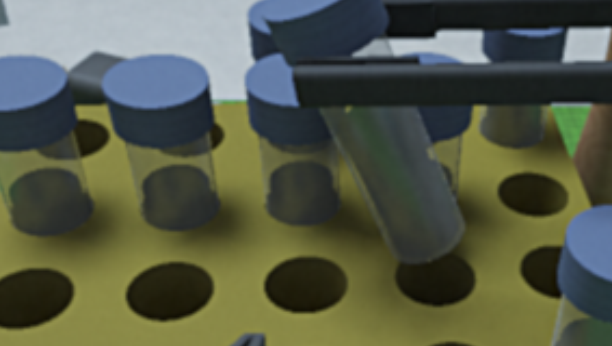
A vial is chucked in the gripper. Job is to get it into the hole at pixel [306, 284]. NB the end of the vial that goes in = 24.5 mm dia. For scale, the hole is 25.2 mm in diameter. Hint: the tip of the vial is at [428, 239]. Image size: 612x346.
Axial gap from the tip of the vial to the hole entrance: 6 mm
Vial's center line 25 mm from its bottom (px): [399, 175]

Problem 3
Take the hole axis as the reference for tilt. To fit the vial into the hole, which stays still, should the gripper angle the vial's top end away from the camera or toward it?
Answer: Angle the top end 5 degrees toward the camera.

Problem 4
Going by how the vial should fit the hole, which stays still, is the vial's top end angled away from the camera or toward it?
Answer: The top end is angled 5 degrees away from the camera.

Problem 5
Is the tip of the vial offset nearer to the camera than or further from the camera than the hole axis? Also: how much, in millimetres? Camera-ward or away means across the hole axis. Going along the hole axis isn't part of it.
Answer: 14 mm further

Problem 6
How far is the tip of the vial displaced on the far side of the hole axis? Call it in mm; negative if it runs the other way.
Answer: 14
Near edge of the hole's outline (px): [304, 314]
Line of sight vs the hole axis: 46 degrees
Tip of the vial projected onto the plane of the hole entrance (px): [427, 252]
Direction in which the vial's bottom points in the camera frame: [0.32, 0.71, 0.62]
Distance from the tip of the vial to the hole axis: 40 mm
